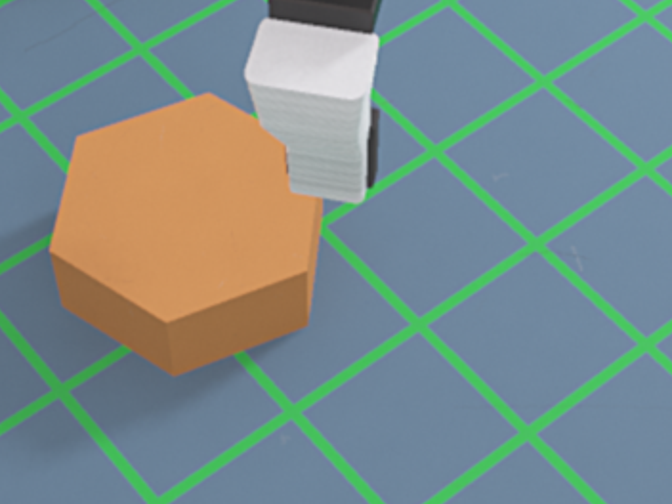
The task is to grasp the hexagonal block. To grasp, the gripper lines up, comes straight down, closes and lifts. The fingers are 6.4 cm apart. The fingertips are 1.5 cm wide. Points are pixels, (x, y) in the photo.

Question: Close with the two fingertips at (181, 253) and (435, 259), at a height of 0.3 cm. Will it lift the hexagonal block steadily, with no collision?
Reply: No.
